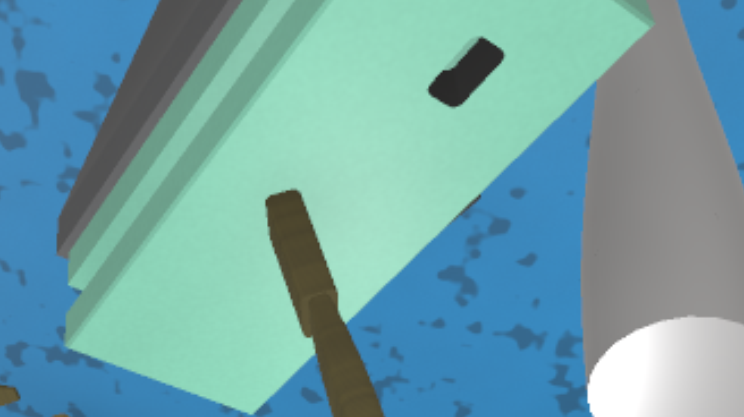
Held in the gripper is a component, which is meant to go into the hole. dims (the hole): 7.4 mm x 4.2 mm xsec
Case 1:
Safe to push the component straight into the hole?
No. Swing the component's rear end 11 degrees left and 7 degrees toward the camera, pivoting on its tip. Turn it 40 degrees clockwise, as seen from its rear end. Shift the component 20 mm right and 12 mm toward the camera. Then push it straight in.
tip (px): (284, 213)
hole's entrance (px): (465, 73)
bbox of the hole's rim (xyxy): [423, 32, 509, 110]
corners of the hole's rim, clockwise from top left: (476, 32), (509, 54), (455, 110), (423, 91)
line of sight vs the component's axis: 50 degrees
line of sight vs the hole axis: 38 degrees

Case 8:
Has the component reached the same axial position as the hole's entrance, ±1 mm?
yes
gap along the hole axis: 1 mm
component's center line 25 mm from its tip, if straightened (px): (301, 398)
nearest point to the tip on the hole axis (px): (466, 78)
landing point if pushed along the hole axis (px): (283, 208)
